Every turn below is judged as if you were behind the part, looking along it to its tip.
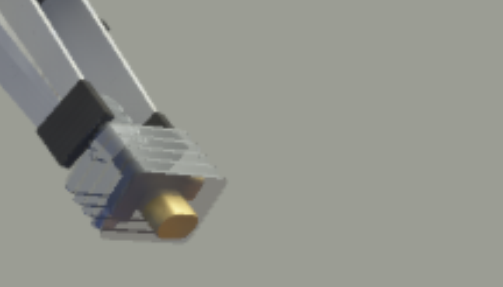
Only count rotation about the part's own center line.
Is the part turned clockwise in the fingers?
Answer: Yes
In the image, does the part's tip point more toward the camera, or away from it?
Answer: Toward
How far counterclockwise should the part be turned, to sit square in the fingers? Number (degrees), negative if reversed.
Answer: 13
